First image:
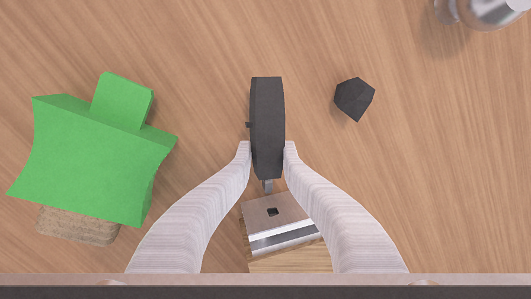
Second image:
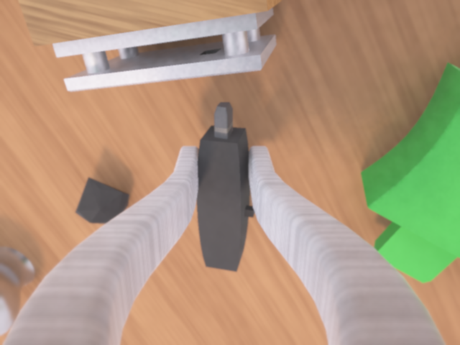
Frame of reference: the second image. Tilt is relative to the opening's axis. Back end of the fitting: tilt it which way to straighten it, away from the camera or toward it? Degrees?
Toward the camera, 3.3°
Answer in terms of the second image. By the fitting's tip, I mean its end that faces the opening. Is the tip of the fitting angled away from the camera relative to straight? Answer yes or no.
no
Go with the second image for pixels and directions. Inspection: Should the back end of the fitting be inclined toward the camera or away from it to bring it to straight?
The back end should be inclined 3.3° toward the camera.
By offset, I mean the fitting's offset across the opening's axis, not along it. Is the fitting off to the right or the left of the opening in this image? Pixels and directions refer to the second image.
The right
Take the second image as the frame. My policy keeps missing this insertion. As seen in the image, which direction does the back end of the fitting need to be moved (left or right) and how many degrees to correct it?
Right, 8.1 degrees
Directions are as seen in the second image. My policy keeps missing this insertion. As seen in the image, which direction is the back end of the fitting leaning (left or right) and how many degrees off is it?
Left, 8.1 degrees
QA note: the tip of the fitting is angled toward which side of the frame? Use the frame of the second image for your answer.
Right
